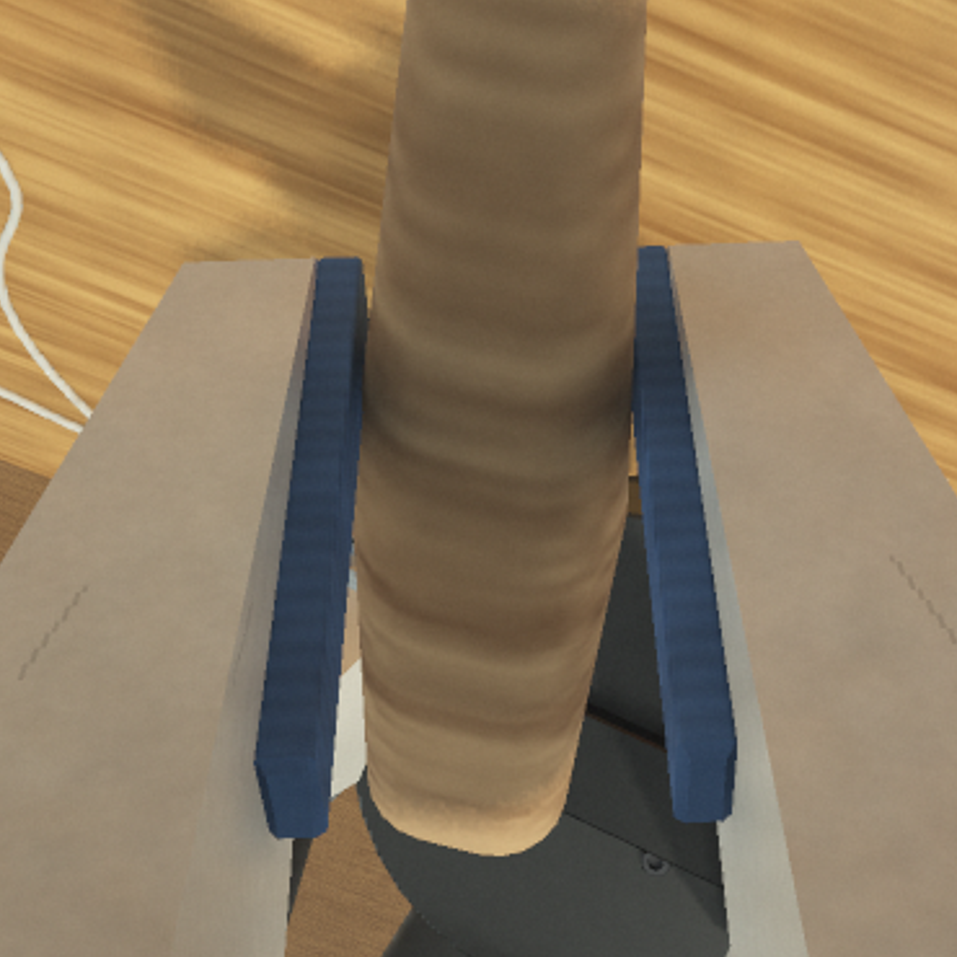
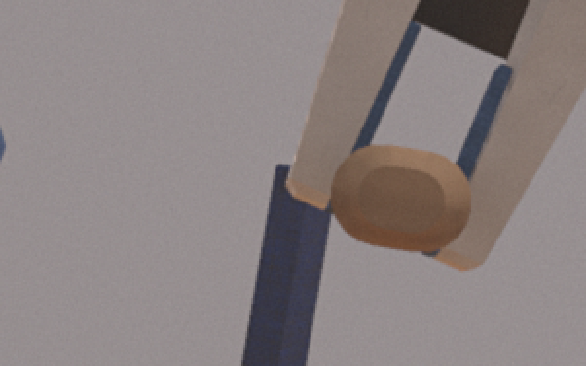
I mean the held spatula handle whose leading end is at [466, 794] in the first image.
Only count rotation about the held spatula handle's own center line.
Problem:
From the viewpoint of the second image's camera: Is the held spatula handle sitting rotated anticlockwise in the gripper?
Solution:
yes

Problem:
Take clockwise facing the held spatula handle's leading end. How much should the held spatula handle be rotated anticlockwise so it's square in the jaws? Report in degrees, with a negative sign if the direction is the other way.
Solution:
-14.9

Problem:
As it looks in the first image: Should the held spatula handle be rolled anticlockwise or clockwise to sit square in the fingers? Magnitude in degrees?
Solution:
anticlockwise, 14.9 degrees
